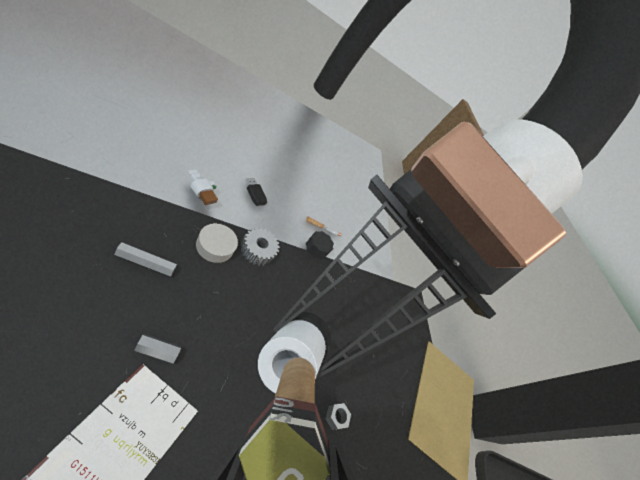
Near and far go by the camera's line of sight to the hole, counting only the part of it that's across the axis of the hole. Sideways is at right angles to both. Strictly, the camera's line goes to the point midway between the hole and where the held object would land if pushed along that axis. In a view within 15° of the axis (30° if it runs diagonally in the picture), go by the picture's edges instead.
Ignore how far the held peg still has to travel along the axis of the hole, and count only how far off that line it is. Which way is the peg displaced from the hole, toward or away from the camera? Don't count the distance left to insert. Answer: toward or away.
toward

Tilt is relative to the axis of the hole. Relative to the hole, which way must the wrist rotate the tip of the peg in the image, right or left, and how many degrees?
Right, 7 degrees

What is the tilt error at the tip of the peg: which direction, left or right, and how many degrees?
Left, 7°

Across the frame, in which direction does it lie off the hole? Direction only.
right

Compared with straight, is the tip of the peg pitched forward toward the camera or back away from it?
The tip is pitched back away from the camera.
